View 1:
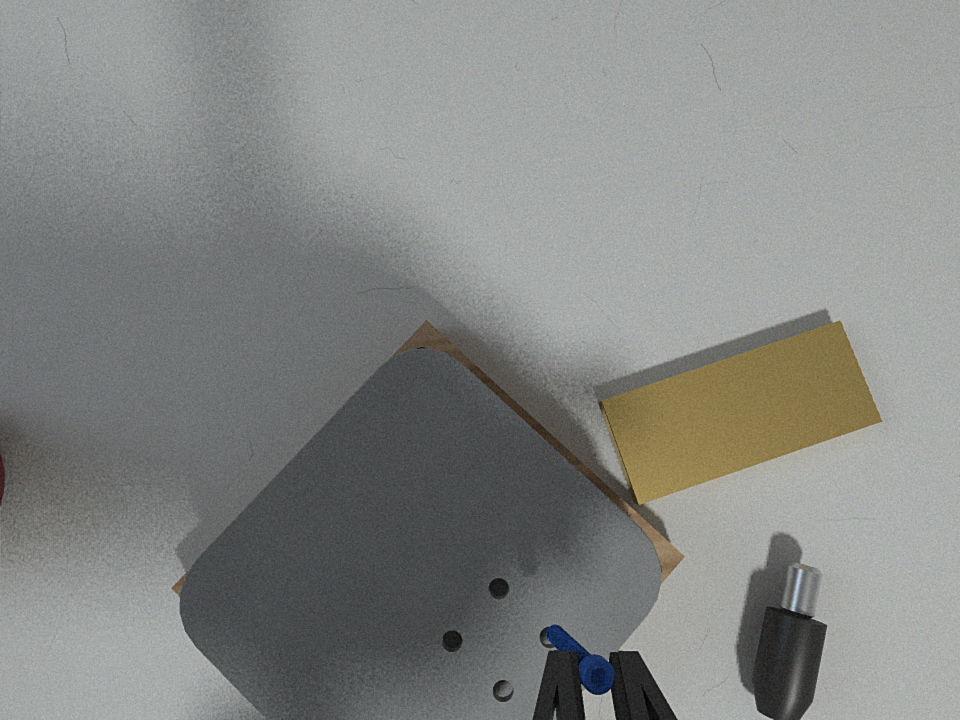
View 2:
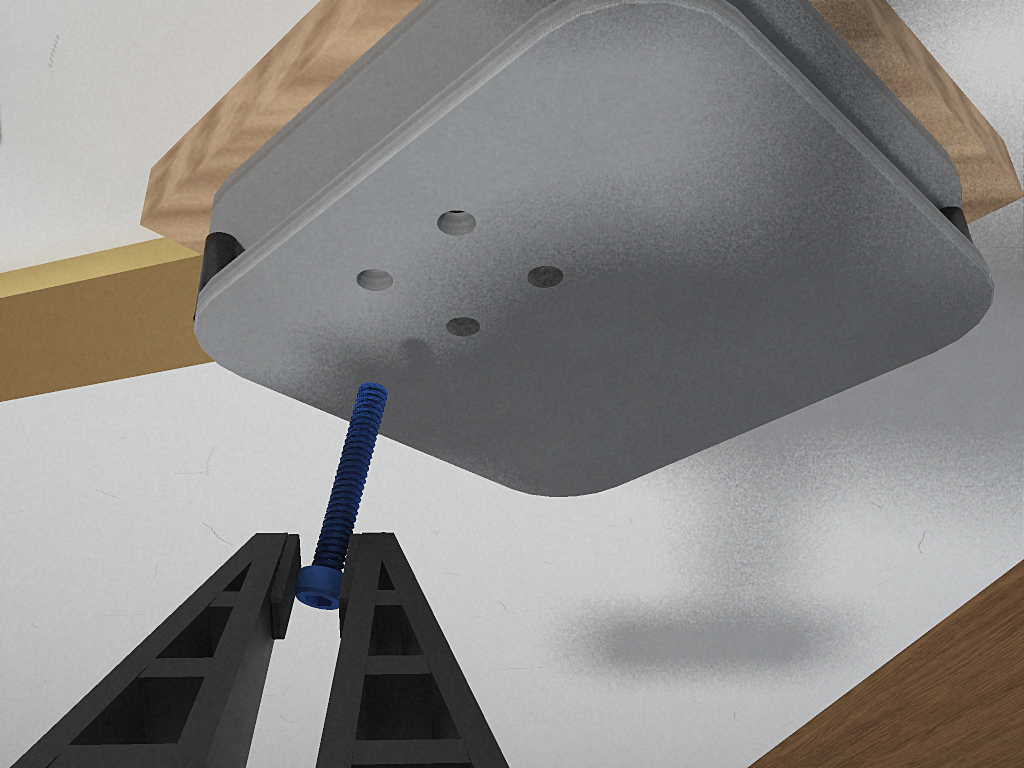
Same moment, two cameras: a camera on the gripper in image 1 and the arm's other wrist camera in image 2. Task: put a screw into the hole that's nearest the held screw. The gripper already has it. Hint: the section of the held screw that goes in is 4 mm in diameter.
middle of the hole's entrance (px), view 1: (549, 637)
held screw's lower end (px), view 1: (554, 633)
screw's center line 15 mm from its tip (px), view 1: (574, 653)
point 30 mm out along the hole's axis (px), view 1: (563, 675)
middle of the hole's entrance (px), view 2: (374, 280)
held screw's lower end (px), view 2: (373, 389)
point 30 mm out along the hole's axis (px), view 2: (364, 477)
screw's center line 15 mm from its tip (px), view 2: (347, 489)
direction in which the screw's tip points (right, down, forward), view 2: [0.15, -0.83, 0.54]
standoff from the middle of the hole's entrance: 1.5 cm
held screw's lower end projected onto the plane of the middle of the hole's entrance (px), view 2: (378, 298)
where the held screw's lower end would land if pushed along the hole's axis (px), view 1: (548, 618)

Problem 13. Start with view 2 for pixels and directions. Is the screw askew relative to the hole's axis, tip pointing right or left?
right

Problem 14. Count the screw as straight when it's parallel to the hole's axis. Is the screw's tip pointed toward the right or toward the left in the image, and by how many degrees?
Toward the right, 10°

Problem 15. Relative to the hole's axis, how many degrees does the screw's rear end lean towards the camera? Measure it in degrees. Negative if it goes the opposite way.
0

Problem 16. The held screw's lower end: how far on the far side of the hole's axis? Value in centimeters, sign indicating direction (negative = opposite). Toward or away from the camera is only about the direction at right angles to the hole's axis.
0.4

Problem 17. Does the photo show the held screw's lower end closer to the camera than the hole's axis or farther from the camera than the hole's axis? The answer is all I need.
farther

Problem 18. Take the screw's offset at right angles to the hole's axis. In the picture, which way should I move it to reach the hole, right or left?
left

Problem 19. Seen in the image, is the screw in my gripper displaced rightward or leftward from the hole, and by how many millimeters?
Rightward, 1 mm

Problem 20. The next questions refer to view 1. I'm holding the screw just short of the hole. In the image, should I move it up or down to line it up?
down
